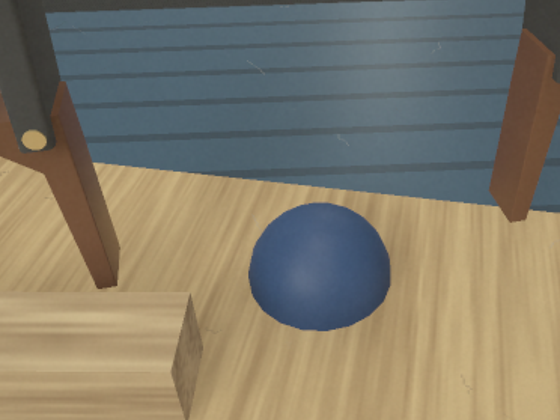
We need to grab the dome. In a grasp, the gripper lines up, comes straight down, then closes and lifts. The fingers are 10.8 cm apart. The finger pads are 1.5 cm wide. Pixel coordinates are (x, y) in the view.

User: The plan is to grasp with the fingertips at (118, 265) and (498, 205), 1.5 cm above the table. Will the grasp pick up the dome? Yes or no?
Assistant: No
